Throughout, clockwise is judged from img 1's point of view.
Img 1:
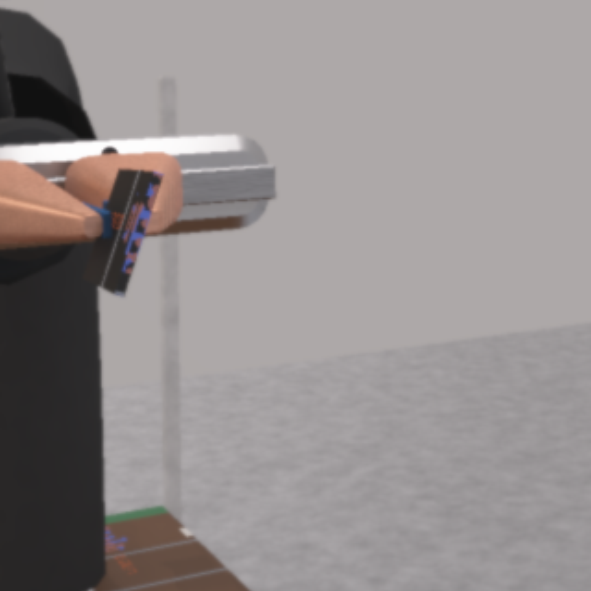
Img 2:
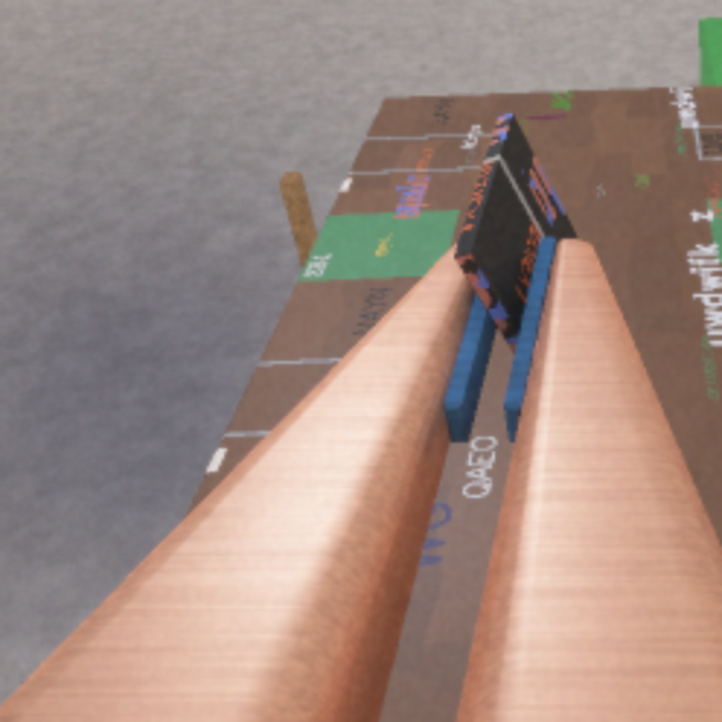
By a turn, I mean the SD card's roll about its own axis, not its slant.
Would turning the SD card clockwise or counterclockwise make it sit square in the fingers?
counterclockwise
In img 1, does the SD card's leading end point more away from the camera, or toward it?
toward
